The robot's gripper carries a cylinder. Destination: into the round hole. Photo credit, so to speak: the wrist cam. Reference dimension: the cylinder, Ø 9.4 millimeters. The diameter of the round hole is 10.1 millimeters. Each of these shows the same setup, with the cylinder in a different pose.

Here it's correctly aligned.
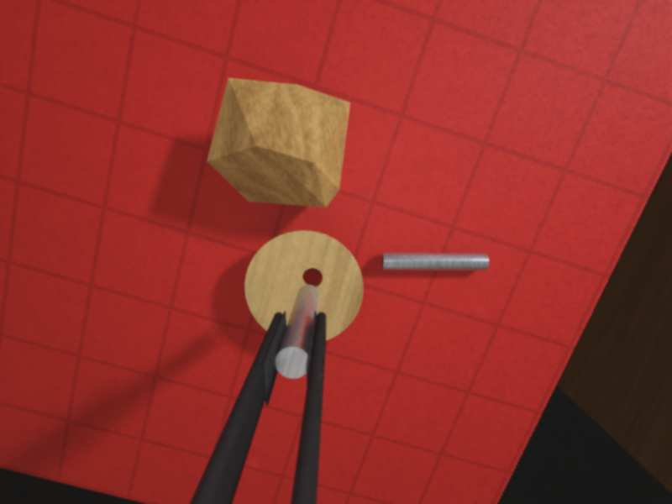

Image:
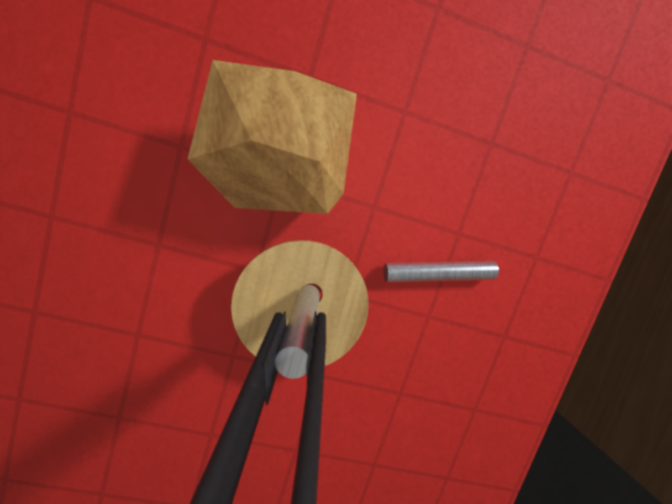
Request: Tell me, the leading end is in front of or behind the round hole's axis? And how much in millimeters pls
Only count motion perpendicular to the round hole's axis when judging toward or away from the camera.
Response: In front, 1 mm

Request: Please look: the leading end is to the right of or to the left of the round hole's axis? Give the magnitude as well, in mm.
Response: Left, 1 mm

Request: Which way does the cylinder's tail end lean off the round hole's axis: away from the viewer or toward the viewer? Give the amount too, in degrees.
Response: Away, 0.5°

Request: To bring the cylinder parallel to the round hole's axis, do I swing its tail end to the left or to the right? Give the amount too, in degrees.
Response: Right, 6.4°
